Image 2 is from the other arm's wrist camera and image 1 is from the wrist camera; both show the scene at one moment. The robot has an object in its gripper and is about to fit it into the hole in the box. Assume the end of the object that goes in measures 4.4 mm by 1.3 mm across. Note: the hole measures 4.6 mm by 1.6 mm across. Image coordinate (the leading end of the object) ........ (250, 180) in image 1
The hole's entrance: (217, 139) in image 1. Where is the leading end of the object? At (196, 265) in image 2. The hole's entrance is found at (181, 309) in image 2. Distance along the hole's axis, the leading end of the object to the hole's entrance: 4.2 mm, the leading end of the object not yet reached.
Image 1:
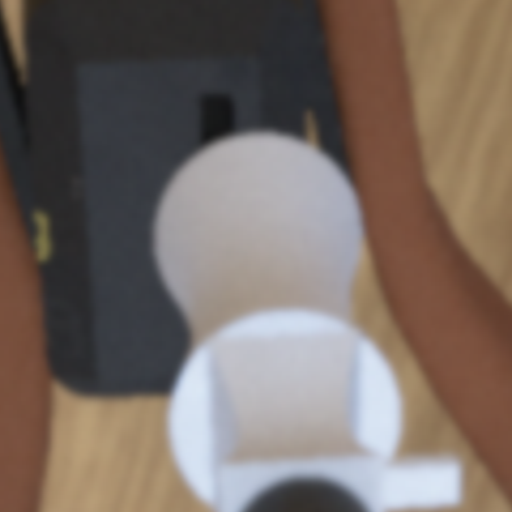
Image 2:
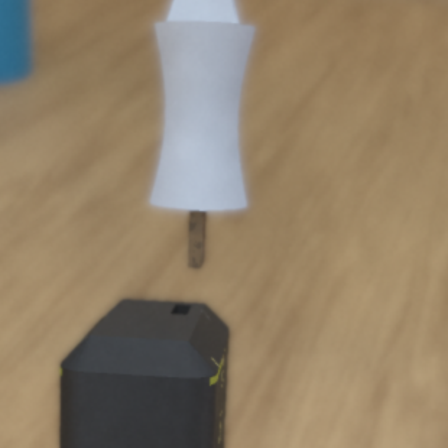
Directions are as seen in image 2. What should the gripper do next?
Move the object 1.2 mm to the left. Then push it straight in.
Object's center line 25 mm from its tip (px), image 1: (293, 474)
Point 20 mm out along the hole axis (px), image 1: (245, 356)
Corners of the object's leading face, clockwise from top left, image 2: (191, 261), (205, 262), (201, 269), (186, 269)
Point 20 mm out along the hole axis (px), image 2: (188, 86)
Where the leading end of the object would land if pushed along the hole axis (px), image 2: (194, 310)
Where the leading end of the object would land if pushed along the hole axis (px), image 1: (244, 139)
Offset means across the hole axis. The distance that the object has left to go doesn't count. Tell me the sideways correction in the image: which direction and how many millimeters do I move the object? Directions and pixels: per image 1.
Left, 1.2 mm
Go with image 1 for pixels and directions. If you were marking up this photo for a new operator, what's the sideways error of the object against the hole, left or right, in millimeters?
Right, 1.2 mm
